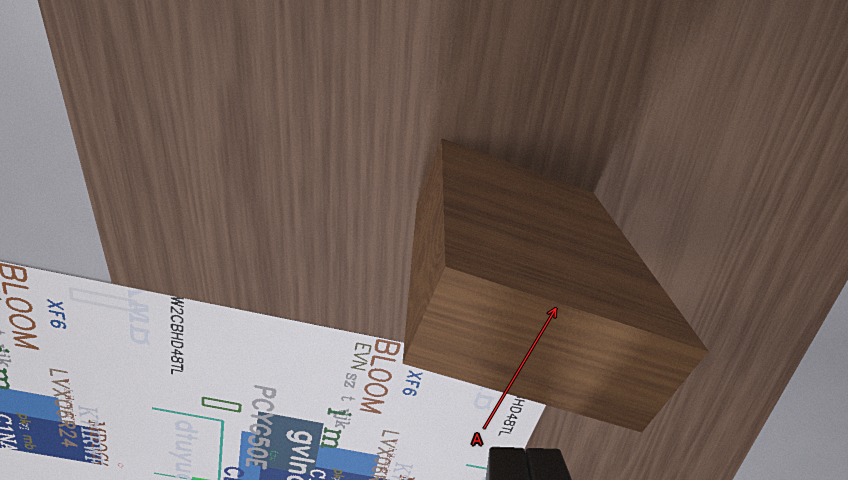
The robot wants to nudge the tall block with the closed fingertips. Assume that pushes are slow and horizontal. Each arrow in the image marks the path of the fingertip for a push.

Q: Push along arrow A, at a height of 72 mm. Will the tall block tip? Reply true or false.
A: true
